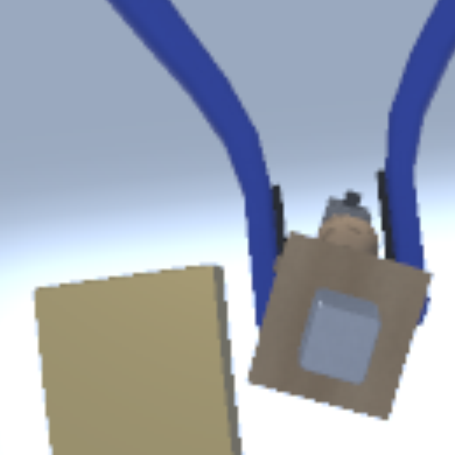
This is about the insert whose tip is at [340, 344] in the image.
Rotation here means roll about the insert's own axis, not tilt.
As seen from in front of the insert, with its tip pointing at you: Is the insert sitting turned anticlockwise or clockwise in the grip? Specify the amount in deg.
clockwise, 24 degrees
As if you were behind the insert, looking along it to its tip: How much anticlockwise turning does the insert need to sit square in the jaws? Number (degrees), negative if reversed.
-24
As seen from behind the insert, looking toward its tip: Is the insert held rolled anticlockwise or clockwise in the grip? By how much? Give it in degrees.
anticlockwise, 24 degrees
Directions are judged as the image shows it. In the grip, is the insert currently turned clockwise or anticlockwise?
clockwise
